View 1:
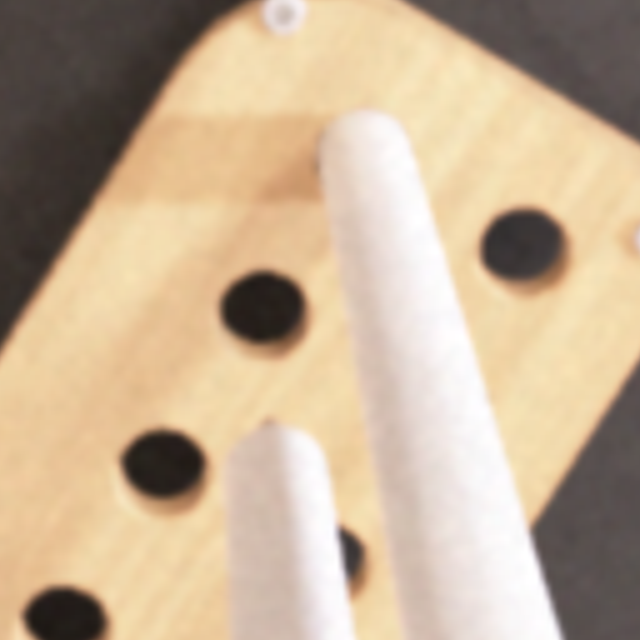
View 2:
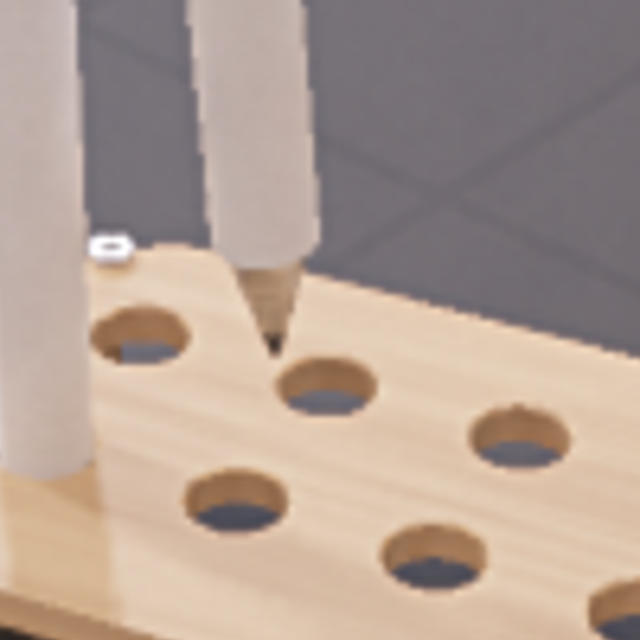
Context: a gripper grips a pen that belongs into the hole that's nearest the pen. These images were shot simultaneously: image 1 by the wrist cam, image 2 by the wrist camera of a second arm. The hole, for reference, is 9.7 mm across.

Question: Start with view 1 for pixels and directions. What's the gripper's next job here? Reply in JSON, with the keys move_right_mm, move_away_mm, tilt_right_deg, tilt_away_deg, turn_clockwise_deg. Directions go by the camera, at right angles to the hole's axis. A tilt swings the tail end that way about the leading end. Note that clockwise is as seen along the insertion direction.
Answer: {"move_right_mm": 0.2, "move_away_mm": -3.6, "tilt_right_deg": -1, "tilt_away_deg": 4, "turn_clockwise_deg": 0}
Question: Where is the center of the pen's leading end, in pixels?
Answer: (268, 421)
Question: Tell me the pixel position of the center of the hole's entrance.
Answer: (262, 316)
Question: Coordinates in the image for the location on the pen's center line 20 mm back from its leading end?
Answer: (277, 517)
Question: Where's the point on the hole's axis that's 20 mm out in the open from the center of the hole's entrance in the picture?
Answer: (269, 407)
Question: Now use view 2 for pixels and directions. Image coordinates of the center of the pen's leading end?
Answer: (275, 354)
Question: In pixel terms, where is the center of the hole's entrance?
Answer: (236, 499)
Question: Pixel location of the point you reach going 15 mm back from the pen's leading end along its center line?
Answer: (263, 209)
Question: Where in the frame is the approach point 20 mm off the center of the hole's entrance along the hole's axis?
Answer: (234, 314)
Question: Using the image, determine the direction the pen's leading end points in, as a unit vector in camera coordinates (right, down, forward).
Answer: [0.08, 0.72, 0.69]
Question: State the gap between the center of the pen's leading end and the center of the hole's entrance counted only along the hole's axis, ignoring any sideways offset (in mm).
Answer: 15
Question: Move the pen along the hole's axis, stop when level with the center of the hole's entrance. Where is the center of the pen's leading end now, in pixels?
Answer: (276, 496)
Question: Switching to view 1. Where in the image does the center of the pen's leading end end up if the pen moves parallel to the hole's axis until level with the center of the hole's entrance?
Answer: (263, 350)
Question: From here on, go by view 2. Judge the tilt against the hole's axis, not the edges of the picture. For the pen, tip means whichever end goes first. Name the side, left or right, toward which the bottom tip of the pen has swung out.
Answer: right
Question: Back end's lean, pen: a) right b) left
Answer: b
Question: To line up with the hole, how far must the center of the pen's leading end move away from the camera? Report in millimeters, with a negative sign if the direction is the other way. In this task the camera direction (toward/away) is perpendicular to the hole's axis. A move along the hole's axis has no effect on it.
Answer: 0
